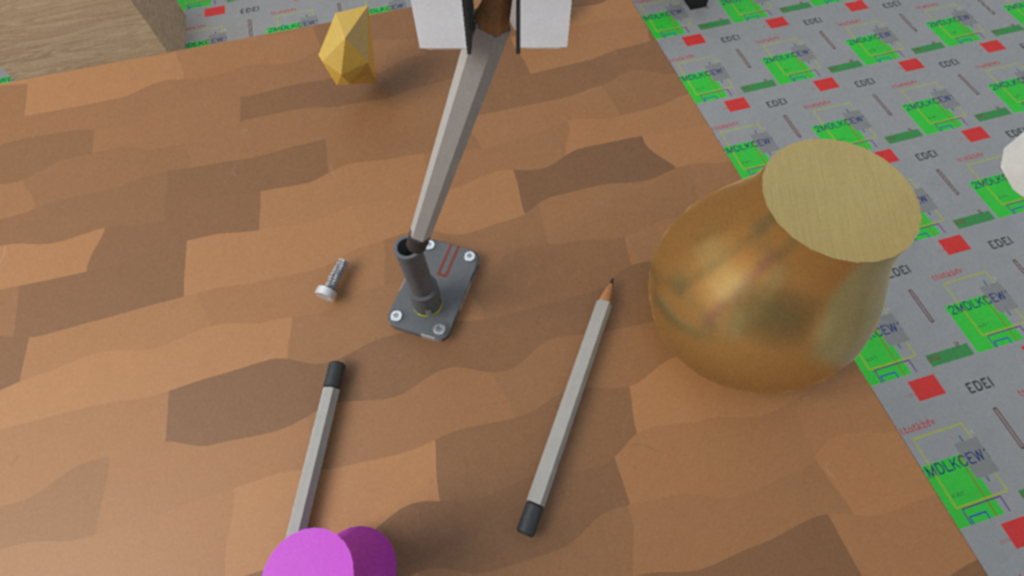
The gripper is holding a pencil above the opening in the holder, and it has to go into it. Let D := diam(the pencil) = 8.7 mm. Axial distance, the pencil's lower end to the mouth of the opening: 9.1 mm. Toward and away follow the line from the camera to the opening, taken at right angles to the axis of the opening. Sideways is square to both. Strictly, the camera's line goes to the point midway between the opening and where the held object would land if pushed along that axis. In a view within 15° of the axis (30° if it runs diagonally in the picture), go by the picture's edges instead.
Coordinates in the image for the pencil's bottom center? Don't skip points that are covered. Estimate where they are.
(416, 245)
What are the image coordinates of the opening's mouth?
(407, 246)
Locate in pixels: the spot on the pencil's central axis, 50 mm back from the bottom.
(435, 189)
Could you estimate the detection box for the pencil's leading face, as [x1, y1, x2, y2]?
[408, 238, 424, 252]
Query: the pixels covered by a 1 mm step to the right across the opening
2.3
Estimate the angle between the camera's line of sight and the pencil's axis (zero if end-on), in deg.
23 deg
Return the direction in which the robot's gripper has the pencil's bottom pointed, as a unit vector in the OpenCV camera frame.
[-0.29, 0.30, 0.91]
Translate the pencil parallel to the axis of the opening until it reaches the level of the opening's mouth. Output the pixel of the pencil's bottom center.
(420, 256)
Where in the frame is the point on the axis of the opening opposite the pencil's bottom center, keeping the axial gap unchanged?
(403, 235)
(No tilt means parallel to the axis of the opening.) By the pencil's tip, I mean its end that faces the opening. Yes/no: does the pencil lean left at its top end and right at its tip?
no
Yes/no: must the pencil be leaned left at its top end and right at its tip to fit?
yes
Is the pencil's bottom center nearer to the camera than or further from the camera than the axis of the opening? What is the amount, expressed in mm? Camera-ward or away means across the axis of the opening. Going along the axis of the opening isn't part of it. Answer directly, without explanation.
nearer, 6.7 mm
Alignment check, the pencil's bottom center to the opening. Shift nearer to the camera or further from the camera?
further
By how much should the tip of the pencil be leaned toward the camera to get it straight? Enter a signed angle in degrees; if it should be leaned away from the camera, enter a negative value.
15°
